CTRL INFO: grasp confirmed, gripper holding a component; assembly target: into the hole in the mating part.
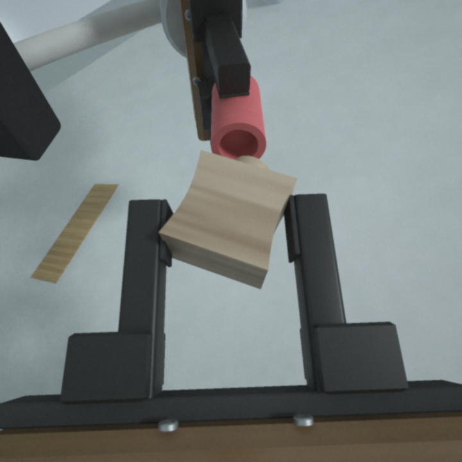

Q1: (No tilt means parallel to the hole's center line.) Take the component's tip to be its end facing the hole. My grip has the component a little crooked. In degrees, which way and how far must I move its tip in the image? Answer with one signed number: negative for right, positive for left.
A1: 21.9°
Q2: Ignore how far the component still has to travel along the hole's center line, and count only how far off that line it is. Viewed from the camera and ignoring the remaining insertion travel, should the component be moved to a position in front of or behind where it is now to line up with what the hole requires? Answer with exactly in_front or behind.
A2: in_front
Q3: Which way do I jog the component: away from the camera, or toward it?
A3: toward
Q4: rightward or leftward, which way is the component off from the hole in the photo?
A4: rightward
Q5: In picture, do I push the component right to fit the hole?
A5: No
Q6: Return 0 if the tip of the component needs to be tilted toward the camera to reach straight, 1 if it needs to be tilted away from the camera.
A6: 1
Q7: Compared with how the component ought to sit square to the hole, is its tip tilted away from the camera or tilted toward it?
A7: Toward it
